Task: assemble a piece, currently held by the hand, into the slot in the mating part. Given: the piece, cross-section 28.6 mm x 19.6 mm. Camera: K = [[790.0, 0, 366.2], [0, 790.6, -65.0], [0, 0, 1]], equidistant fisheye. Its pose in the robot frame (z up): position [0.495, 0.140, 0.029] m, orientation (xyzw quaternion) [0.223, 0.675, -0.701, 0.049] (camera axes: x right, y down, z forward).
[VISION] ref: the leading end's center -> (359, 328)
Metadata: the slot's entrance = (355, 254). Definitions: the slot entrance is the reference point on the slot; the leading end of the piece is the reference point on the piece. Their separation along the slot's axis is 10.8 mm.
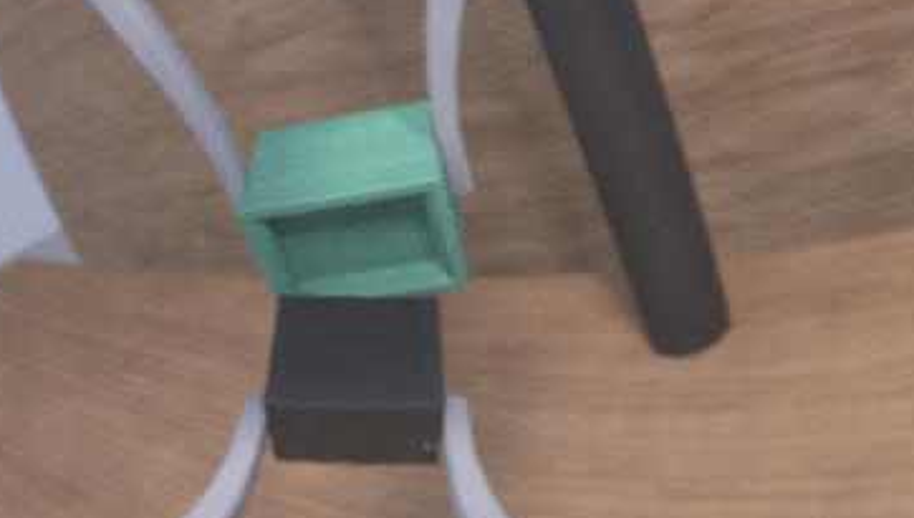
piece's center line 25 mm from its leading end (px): (355, 436)
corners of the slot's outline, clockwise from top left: (263, 225), (422, 200), (444, 278), (296, 300)
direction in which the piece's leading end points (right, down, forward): [0.02, -0.36, 0.93]
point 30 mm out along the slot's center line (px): (350, 377)
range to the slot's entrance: 15.4 cm
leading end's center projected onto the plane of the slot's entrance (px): (360, 288)
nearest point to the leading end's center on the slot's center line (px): (354, 294)
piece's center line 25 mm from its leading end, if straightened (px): (355, 436)

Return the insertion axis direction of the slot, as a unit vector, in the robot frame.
[-0.38, -0.87, 0.31]

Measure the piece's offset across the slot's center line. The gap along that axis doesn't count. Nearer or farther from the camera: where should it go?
nearer

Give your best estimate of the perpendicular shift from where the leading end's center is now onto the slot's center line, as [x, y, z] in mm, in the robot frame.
[-1.7, 3.9, 8.7]

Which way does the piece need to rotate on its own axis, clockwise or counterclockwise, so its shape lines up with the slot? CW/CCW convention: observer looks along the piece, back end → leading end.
counterclockwise

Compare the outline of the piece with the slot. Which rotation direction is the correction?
Counterclockwise

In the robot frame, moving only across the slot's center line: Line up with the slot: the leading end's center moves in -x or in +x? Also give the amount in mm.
-x, 1.7 mm

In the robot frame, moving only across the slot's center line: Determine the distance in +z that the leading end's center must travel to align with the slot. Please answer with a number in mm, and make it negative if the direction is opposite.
8.7

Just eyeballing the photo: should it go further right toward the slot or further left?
It should go further left.

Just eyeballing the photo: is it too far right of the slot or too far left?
It's too far right.

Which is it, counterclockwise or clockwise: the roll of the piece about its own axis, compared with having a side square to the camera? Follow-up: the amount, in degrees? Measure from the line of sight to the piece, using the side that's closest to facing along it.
counterclockwise, 2°
